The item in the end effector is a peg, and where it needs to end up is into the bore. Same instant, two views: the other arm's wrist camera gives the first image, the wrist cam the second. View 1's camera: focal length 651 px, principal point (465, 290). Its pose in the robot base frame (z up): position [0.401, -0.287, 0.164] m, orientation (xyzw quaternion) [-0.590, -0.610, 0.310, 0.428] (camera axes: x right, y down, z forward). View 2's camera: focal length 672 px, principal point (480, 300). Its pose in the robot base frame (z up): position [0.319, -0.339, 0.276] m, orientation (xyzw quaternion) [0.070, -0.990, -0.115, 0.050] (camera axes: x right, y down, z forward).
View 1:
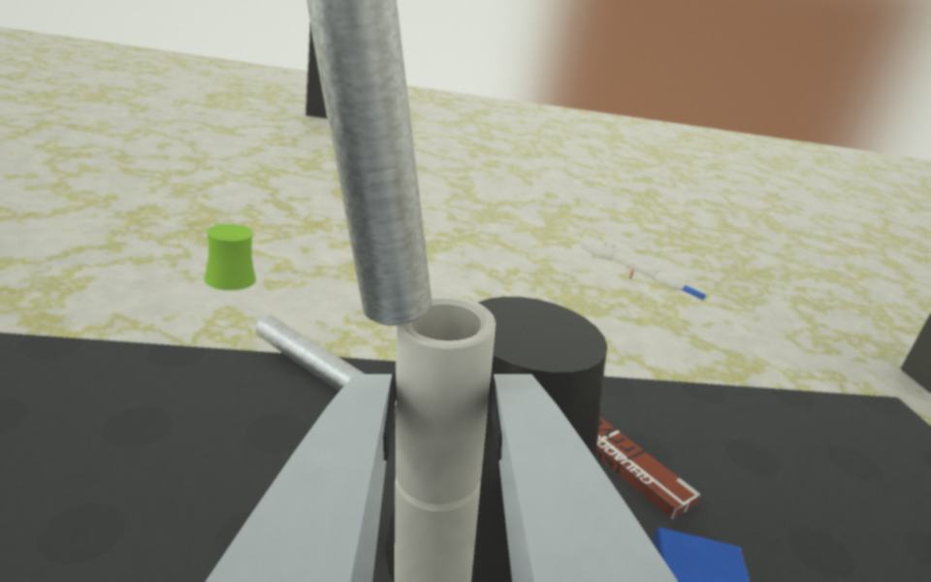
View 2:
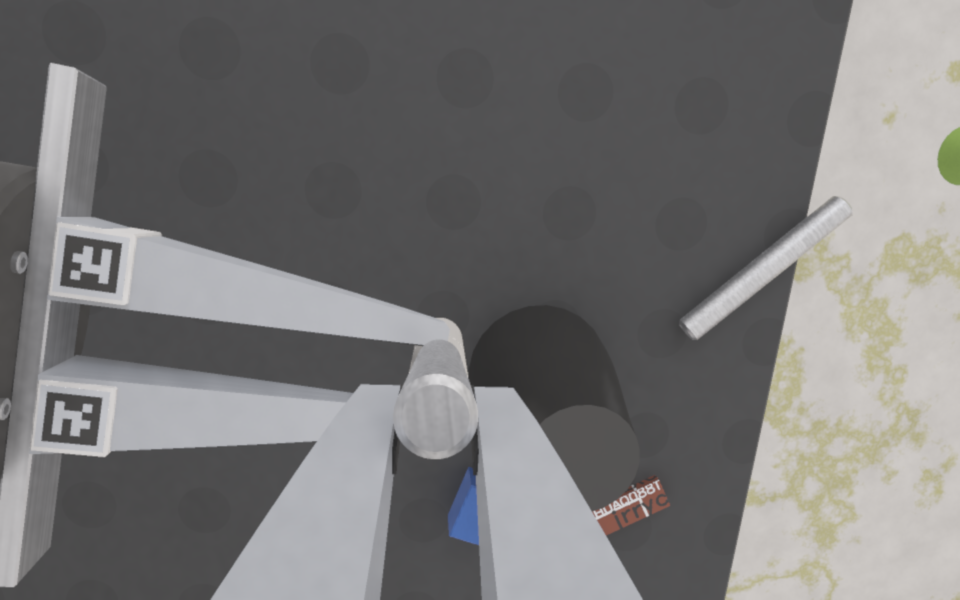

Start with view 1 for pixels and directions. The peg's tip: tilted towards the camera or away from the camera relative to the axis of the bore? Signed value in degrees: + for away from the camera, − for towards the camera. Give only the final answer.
1.2
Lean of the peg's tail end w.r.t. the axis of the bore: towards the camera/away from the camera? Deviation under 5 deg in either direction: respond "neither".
neither
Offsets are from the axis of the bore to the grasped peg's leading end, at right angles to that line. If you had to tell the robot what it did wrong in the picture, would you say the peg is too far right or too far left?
I'd say it's too far left.
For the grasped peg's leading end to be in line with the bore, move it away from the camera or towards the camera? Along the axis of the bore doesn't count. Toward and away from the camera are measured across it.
away
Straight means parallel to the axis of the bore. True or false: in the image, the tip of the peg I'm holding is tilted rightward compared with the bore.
True
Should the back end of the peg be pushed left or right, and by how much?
Right, 7.6°
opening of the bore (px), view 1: (446, 318)
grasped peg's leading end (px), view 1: (398, 310)
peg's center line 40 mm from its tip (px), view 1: (360, 55)
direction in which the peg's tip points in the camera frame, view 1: [0.07, 0.86, 0.51]
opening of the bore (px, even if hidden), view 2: (437, 389)
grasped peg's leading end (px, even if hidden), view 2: (439, 361)
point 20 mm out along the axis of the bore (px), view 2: (437, 412)
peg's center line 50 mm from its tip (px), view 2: (437, 385)
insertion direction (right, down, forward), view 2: [-0.06, -0.13, 0.99]
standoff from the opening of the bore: 1.8 mm
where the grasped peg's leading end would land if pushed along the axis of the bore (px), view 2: (439, 359)
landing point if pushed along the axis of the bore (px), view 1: (398, 320)
